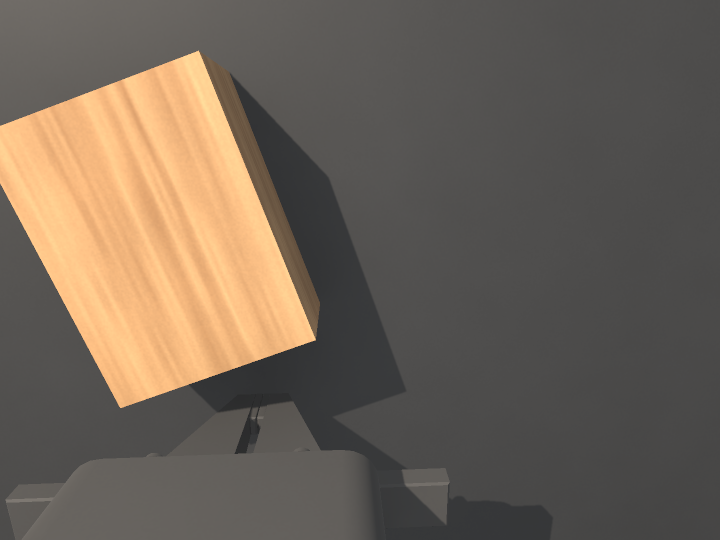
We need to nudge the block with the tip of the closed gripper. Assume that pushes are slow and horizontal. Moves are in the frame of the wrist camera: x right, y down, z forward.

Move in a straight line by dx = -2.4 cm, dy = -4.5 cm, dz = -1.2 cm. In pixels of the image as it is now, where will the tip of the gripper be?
[180, 267]

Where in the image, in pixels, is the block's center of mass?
[176, 233]

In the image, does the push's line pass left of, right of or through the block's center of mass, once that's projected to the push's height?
Left of it

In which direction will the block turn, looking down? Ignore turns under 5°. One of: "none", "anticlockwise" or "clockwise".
clockwise
